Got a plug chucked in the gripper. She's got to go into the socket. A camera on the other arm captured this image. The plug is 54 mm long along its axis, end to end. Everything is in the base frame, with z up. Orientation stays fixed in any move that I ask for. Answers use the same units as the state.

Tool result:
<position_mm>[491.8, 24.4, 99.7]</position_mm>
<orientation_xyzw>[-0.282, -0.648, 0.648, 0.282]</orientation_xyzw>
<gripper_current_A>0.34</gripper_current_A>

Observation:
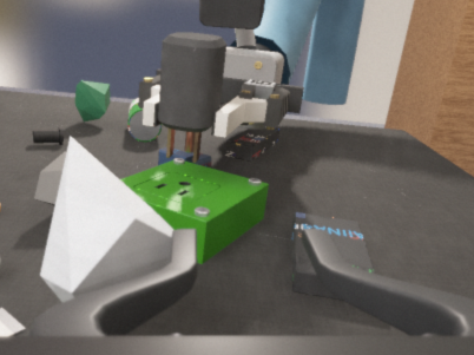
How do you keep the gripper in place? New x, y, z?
[491.8, 24.4, 99.7]
